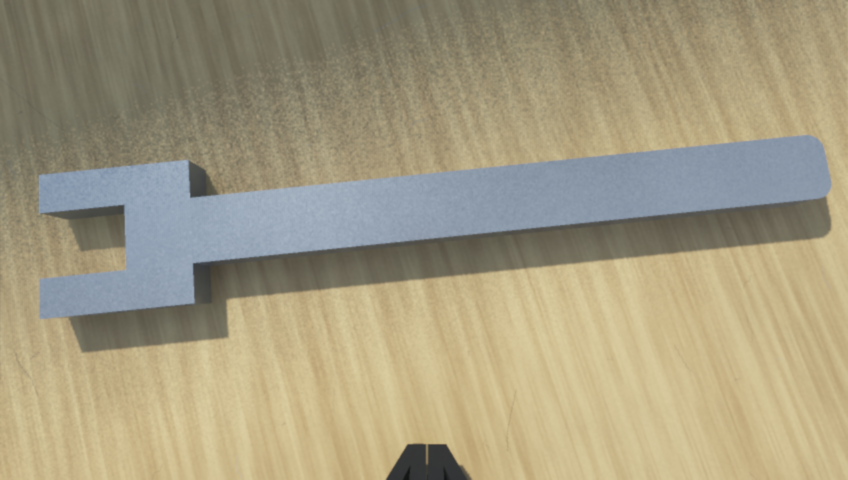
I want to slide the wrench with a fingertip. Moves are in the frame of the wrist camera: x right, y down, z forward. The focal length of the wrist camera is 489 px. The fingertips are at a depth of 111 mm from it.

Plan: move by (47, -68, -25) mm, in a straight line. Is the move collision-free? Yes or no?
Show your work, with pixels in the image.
Path of the gripper's tip: (426, 475) to (692, 157)
Height above the table: 5 mm to 38 mm
Nothing is in the way.
Answer: Yes
